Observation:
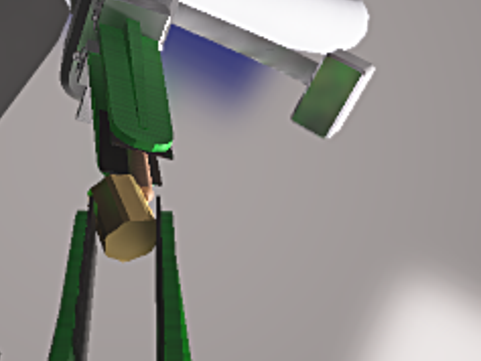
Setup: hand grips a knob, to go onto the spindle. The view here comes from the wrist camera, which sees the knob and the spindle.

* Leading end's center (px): (113, 194)
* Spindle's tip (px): (142, 198)
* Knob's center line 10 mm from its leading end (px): (124, 220)
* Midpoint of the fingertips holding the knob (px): (125, 224)
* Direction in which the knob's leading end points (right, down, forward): [-0.29, -0.60, 0.74]
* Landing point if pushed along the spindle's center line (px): (112, 188)
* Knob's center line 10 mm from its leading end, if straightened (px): (114, 216)

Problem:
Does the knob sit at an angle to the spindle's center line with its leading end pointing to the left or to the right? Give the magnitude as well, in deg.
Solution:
14° left

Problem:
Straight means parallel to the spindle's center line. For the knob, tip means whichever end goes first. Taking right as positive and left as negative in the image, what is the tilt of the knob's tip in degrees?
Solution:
-14°

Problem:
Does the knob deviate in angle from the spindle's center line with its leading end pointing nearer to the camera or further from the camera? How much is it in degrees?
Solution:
10° nearer

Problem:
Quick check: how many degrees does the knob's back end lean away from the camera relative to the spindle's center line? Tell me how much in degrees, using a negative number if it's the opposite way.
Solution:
10

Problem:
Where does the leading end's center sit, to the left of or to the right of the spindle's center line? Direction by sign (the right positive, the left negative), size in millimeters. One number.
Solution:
-8

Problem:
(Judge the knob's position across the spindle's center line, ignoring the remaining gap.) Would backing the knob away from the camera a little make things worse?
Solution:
No

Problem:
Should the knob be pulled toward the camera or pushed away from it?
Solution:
pushed
